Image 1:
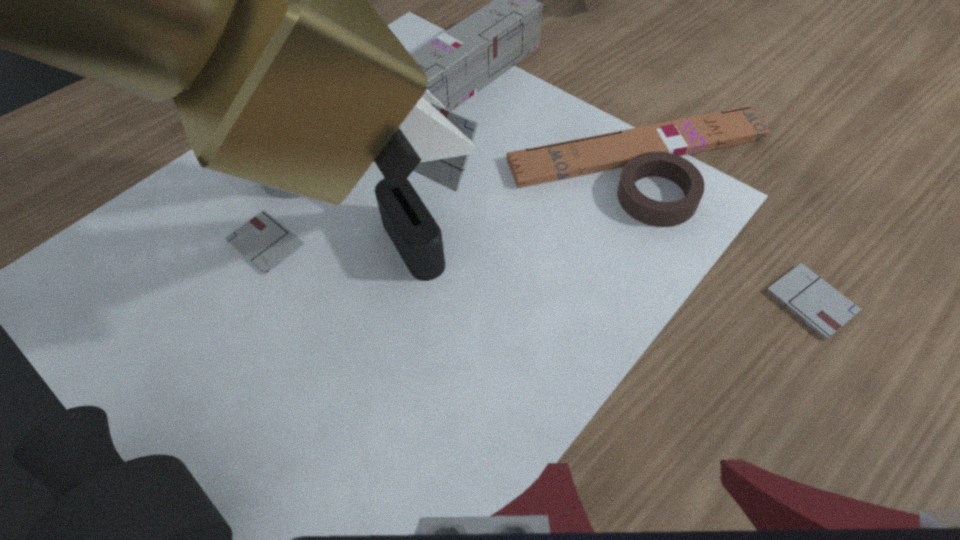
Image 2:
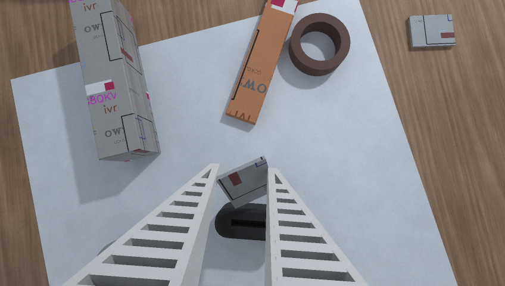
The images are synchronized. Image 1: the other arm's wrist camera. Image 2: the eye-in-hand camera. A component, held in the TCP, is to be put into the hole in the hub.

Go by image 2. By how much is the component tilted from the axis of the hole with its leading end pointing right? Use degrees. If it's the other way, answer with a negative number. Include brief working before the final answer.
Leading end at (254, 198)
30 mm back along its center line: (241, 170)
If it were straight, that would be at (255, 206)
The difference has a component of 14.5 px left
At about 2.28 px/mm, that's 14.5 / 2.28 = 6.4 mm
Its rear end leans asin(6.4 / 30) = 12° that way, so its leading end points right
=> 12
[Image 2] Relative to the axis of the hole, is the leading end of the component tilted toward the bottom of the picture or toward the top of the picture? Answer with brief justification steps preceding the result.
Leading end at (254, 198)
30 mm back along its center line: (241, 170)
If it were straight, that would be at (255, 206)
The difference has a component of 35.4 px toward the top of the picture
At about 2.31 px/mm, that's 35.4 / 2.31 = 15.3 mm
Its rear end leans asin(15.3 / 30) = 31° that way, so its leading end points toward the bottom of the picture
=> Down
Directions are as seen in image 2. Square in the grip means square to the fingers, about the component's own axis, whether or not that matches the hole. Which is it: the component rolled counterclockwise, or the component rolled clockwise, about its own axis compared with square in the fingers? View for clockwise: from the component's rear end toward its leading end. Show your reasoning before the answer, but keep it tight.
Across its leading end, its midline runs from (234, 207) to (274, 188)
Square in the fingers, that would run from (234, 198) to (276, 197)
So it's rolled about 25° counterclockwise
=> Counterclockwise
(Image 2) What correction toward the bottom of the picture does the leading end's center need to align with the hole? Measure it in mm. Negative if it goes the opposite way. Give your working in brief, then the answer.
Leading end at (254, 198), hole at (253, 224)
Gap along the axis ≈ 7.8 mm
Pushed straight in, it lands at (254, 196)
Its miss has a component of 28.0 px toward the top of the picture
Scale that way ≈ 1.77 px/mm
Offset = 28.0 / 1.77 = 15.8 mm
=> 15.8
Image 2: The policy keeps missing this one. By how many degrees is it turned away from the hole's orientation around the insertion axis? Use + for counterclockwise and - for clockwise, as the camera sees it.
29°
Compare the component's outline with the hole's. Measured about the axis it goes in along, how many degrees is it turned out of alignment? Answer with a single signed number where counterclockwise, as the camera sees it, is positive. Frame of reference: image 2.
+29 degrees
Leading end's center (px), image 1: (434, 180)
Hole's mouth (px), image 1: (405, 205)
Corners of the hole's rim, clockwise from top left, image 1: (390, 189), (398, 186), (421, 223), (414, 226)
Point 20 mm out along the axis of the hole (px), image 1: (400, 175)
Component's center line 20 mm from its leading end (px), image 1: (446, 139)
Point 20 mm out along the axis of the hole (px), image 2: (253, 233)
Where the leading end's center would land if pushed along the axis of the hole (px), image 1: (436, 192)
